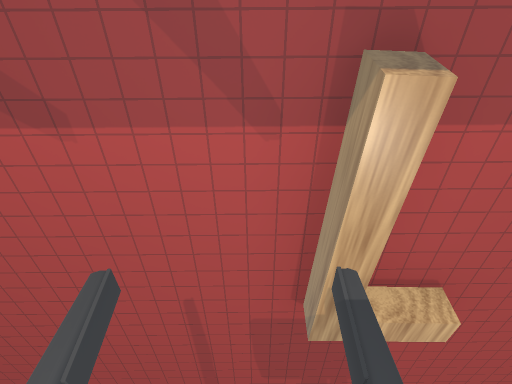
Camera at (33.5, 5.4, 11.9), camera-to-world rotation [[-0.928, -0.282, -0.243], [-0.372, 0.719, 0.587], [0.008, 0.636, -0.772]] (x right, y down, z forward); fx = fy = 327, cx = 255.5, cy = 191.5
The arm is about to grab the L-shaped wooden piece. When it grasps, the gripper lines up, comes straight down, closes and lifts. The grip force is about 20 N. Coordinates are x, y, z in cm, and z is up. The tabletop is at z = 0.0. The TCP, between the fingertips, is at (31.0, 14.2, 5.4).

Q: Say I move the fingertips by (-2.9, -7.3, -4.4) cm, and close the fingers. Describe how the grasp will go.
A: It's held firmly, and lifts cleanly.

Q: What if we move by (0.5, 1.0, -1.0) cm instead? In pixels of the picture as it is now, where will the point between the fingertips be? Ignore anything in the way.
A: (206, 267)

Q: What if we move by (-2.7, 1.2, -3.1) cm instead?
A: (279, 247)

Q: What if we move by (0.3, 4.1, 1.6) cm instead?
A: (179, 376)

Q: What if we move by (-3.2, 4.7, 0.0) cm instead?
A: (261, 354)
